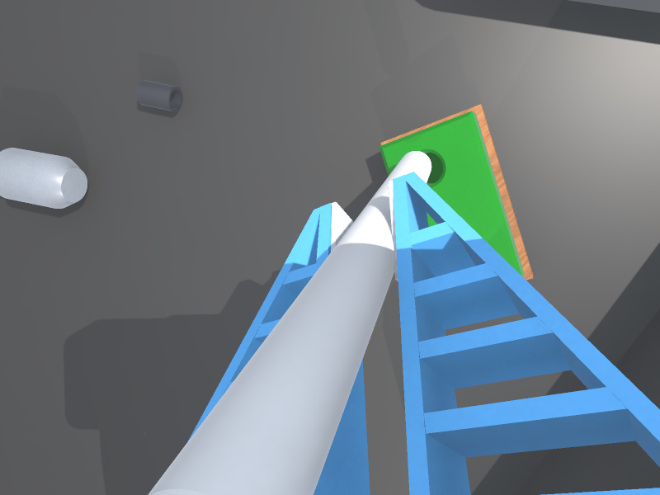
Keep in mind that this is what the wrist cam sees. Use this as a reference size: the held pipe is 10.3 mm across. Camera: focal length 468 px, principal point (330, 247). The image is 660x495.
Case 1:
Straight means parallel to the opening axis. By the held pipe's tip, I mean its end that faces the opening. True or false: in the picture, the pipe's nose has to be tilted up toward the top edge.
False
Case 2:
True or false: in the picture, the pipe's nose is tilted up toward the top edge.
True
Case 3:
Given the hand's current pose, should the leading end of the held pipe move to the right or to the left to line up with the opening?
right
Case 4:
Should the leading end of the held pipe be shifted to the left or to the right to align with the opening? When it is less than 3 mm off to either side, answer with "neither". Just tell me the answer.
neither
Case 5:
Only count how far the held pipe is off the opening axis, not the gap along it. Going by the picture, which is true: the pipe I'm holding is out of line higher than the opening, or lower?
higher
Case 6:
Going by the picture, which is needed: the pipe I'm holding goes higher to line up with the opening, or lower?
lower
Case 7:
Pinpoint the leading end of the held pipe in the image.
(415, 166)
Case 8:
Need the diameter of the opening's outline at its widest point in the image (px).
34
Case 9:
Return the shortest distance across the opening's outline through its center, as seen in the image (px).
32
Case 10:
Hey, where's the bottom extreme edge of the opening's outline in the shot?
(425, 185)
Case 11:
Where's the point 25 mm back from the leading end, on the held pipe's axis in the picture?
(406, 183)
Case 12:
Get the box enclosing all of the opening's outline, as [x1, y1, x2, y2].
[409, 152, 442, 185]
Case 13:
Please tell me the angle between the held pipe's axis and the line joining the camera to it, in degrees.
12
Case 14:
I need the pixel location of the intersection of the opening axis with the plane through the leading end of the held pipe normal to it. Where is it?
(420, 169)
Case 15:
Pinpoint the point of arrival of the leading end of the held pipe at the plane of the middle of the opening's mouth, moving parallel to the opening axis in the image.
(421, 165)
